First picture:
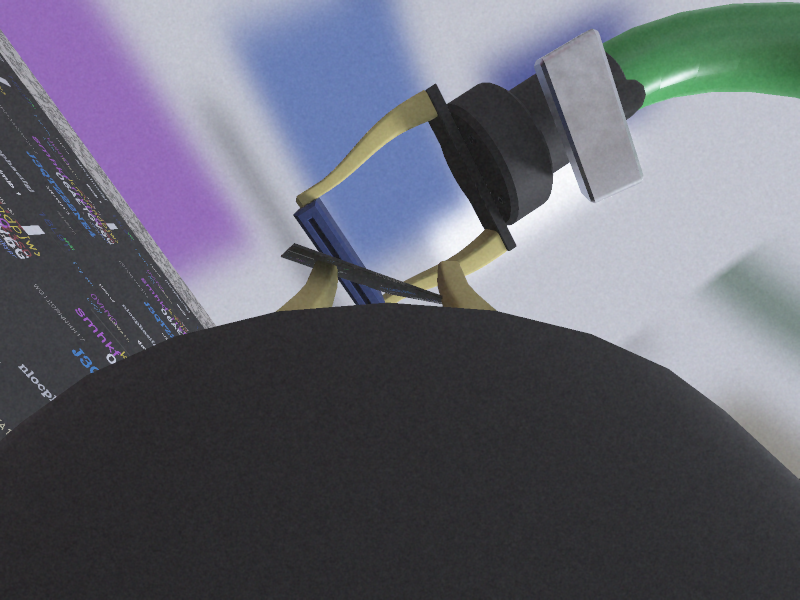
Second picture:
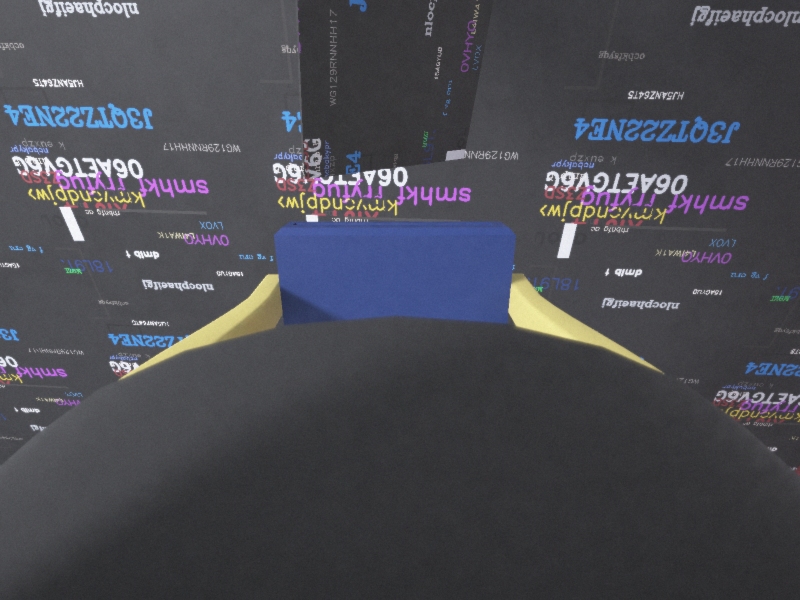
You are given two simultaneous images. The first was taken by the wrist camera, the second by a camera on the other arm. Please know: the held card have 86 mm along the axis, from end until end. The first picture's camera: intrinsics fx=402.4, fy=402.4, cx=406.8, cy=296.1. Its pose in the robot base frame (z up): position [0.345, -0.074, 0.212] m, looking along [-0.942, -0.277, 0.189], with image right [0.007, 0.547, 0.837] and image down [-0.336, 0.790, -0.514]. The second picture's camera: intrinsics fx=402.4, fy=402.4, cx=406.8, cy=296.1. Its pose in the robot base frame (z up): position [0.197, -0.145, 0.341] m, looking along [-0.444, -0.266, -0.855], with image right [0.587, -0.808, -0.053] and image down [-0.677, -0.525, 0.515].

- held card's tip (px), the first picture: (337, 275)
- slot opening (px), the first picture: (342, 265)
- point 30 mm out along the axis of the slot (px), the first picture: (343, 280)
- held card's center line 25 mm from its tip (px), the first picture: (348, 276)
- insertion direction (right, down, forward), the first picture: [-0.17, -0.29, 0.94]
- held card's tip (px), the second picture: (393, 167)
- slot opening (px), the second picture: (393, 223)
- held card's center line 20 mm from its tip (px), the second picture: (400, 88)
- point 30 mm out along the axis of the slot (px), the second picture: (392, 108)
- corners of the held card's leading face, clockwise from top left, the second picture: (308, 178), (458, 158), (460, 159), (309, 179)
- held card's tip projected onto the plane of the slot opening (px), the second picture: (393, 222)
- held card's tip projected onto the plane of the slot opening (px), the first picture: (337, 268)
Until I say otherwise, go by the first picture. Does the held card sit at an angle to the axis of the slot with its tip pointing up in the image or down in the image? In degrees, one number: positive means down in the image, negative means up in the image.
13
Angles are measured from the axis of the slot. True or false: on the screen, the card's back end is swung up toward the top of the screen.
True
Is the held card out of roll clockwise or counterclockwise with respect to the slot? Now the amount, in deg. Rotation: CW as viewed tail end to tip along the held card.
37° counterclockwise
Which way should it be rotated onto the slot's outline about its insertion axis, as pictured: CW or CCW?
CW
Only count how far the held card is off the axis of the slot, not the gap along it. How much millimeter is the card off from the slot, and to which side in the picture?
2 mm to the left
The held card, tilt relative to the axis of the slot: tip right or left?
left
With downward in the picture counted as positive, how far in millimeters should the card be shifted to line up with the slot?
-1 mm
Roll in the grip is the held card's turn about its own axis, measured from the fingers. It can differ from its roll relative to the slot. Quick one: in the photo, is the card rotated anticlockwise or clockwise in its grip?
It's rotated clockwise in its grip.
